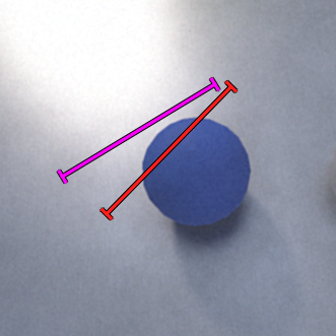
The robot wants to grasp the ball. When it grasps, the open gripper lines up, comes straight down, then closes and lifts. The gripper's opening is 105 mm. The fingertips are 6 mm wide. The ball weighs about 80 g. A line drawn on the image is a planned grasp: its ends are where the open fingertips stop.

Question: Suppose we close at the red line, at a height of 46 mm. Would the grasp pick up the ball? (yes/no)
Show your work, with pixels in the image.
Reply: Open fingertips: (106, 214) and (231, 86)
Way in: clear.
The fingers overlap it by 15 mm from their tips.
They meet a corner or a slope.
That's too steep for friction to hold.
Answer: no
